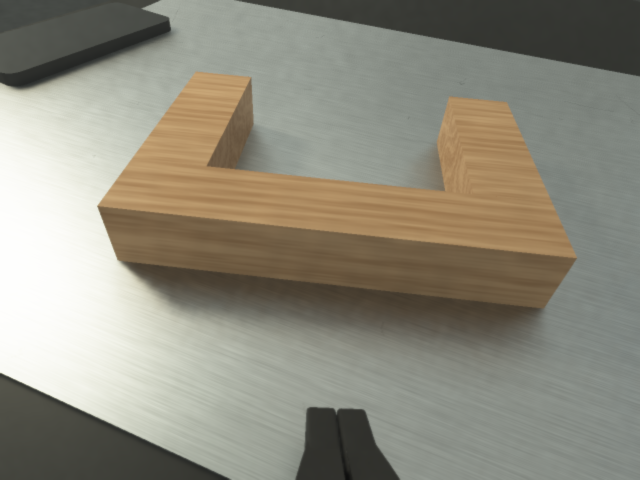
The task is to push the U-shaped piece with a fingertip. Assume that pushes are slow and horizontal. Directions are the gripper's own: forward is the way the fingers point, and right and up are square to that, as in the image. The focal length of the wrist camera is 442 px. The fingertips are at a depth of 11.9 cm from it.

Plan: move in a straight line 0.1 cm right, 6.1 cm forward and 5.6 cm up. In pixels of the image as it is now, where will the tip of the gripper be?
(336, 223)

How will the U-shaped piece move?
It slides along with almost no turn.
